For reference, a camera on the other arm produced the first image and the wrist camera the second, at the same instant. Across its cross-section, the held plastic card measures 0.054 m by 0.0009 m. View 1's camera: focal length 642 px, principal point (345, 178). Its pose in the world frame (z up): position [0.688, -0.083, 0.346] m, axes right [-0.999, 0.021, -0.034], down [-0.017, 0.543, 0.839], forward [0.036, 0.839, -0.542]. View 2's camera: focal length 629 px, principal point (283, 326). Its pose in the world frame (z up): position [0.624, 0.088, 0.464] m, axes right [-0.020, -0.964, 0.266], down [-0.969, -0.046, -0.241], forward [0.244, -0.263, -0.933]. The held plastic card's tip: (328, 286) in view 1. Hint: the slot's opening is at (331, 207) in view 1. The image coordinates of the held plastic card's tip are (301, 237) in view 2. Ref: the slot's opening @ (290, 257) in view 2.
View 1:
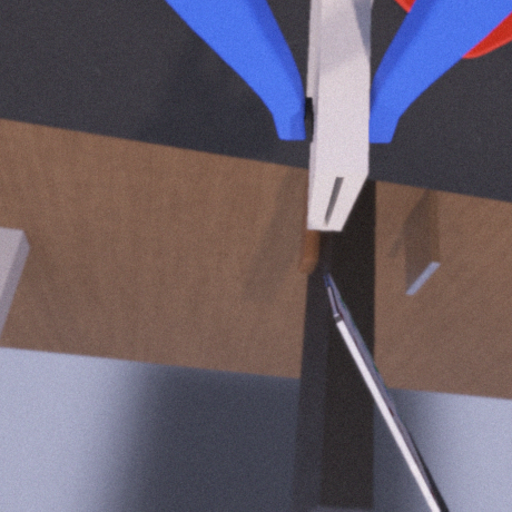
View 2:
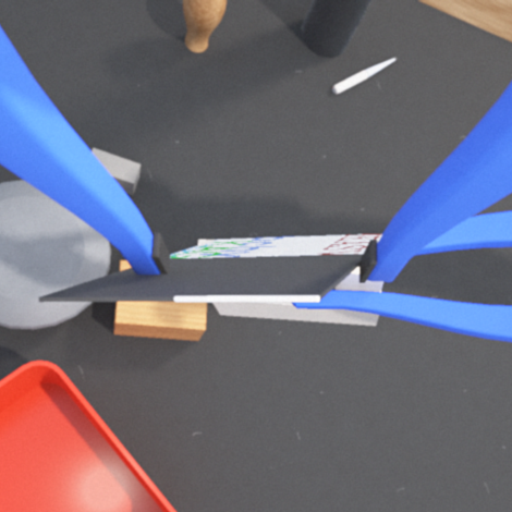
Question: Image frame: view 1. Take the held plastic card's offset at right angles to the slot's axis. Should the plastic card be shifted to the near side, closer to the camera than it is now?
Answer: No
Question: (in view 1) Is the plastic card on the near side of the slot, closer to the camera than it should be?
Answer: Yes
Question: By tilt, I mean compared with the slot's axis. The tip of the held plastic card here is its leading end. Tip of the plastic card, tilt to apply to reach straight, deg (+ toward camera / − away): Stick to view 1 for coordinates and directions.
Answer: -14.7°
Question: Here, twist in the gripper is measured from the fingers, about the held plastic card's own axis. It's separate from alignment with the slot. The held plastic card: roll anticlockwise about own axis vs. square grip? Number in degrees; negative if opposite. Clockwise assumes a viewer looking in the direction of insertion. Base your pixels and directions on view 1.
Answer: +6.2
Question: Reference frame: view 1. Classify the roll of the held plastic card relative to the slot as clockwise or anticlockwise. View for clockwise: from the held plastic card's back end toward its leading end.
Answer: Anticlockwise
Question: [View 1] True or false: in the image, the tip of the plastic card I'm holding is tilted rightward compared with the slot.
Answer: False
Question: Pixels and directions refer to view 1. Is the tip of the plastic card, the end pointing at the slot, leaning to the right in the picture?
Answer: No
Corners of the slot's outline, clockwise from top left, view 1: (335, 177), (344, 178), (327, 227), (321, 226)
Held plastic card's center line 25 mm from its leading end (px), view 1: (385, 398)
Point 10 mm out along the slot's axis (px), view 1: (329, 254)
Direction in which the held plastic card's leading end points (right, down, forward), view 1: [-0.45, -0.89, -0.03]
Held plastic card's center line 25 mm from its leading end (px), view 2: (276, 249)
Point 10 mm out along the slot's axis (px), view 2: (288, 245)
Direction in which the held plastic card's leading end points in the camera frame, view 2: [0.30, -0.25, 0.92]
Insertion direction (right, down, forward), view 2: [0.07, 0.24, 0.97]
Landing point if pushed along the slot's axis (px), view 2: (303, 257)
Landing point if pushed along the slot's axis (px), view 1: (331, 203)
